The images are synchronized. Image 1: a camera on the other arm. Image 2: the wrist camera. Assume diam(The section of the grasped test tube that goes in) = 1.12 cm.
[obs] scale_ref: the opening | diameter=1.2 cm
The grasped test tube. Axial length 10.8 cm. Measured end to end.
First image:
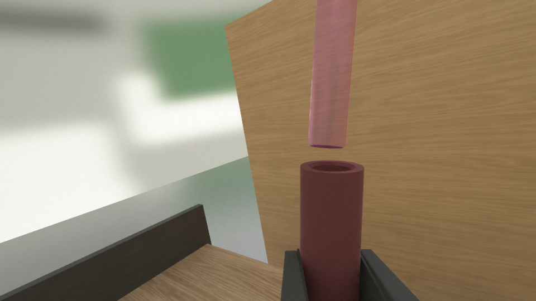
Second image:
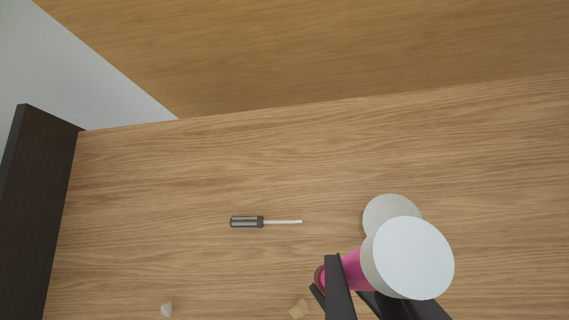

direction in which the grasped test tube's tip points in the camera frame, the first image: [-0.04, 0.99, 0.12]
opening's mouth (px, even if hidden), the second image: (334, 280)
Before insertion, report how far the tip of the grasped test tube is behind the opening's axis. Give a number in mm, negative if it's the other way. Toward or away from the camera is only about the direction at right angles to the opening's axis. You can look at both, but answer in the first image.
2
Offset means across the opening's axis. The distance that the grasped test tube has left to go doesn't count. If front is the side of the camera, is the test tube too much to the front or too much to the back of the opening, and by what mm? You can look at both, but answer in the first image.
Too much to the back, 2 mm.
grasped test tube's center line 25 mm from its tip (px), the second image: (337, 276)
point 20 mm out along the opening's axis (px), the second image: (339, 282)
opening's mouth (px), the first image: (331, 166)
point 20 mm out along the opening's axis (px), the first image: (332, 97)
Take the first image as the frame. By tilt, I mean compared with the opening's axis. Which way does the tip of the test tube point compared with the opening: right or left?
Left
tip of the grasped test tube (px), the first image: (326, 146)
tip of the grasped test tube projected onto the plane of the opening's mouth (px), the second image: (329, 278)
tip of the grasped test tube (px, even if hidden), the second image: (330, 278)
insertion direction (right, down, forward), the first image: [0.02, 0.99, 0.16]
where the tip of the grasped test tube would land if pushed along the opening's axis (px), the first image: (325, 164)
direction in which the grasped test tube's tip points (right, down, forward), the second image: [0.02, 0.44, 0.90]
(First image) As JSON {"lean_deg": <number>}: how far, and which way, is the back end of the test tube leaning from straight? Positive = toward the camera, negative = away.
{"lean_deg": -2.7}
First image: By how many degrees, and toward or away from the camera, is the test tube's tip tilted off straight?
2.7 degrees, toward the camera.
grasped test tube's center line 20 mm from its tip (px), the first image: (331, 79)
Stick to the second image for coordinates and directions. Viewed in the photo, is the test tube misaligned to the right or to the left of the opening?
Left
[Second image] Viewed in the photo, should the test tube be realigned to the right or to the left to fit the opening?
Right
